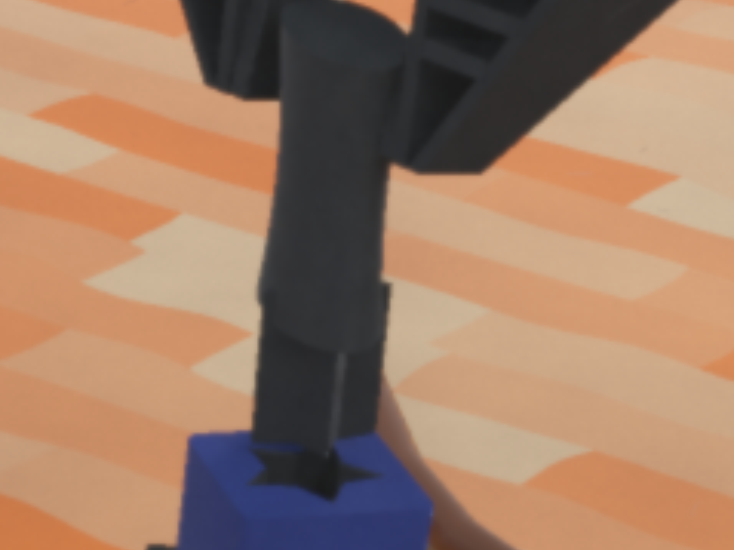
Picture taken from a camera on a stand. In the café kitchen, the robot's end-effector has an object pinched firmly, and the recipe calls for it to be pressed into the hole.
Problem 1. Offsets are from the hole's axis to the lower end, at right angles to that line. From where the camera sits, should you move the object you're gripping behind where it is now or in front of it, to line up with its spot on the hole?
In front
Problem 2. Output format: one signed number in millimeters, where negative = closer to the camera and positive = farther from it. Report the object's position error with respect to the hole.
4.3
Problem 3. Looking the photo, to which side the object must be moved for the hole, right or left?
Right
